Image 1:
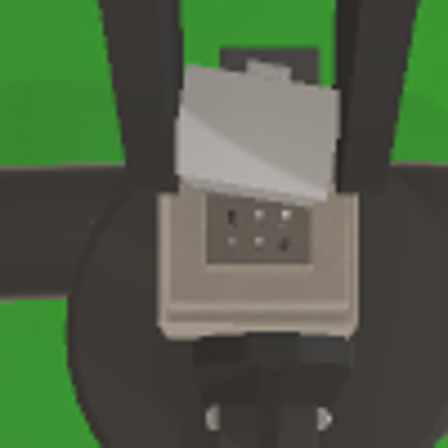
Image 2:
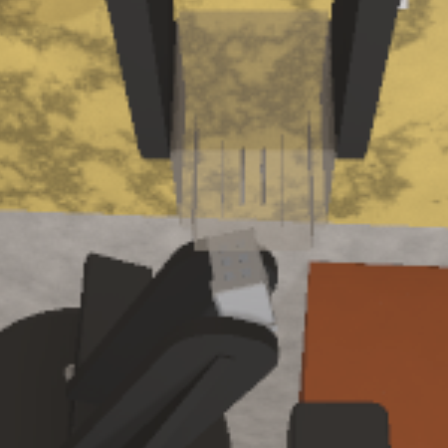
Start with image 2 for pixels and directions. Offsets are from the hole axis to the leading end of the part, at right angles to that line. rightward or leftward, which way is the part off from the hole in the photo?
leftward

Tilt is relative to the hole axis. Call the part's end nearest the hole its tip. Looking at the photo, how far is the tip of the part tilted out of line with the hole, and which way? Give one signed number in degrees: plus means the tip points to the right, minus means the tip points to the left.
-8°

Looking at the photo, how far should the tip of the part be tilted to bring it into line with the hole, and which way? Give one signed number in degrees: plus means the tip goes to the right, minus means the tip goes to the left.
8°
